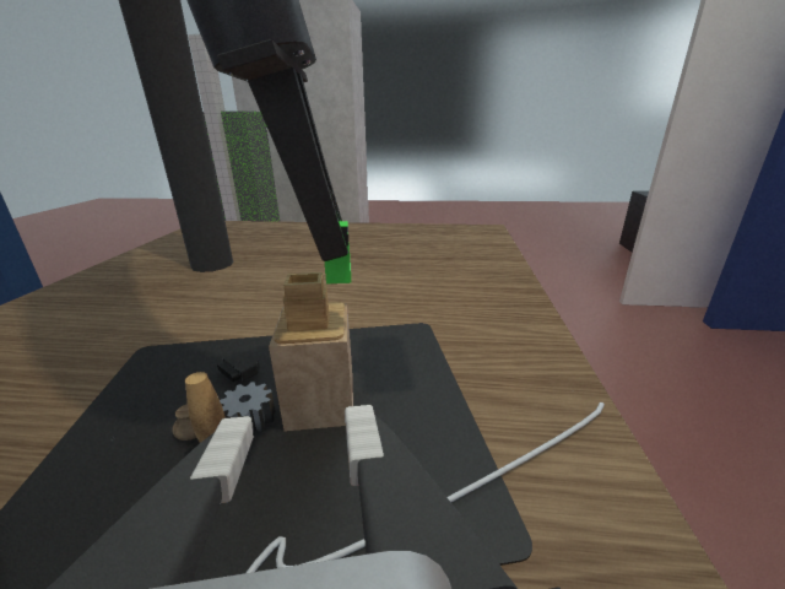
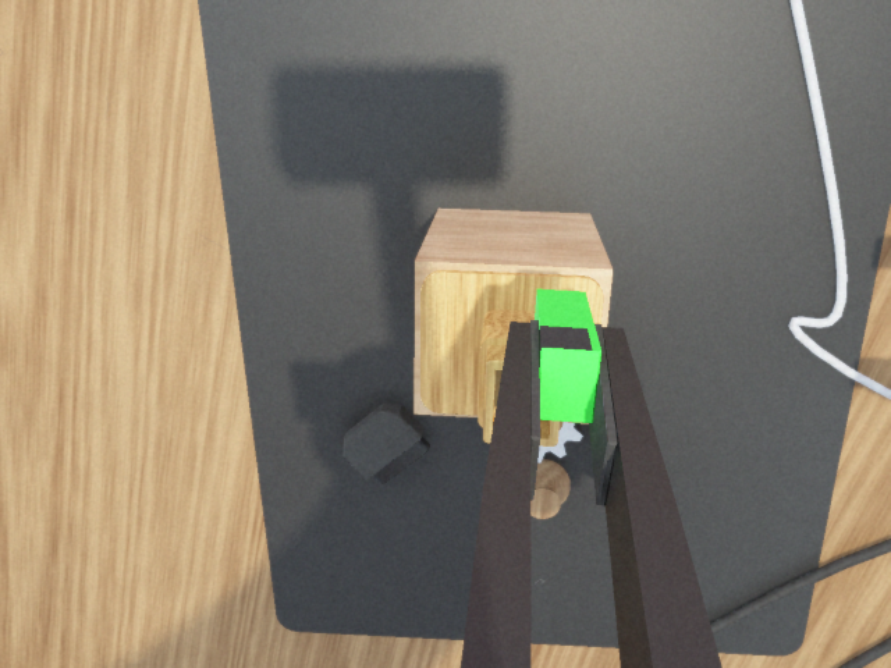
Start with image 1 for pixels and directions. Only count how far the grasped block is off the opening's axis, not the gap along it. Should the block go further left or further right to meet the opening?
left

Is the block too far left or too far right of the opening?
right

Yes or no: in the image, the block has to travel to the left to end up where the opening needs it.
Yes

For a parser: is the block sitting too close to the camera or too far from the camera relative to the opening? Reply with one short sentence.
It is too close to the camera.
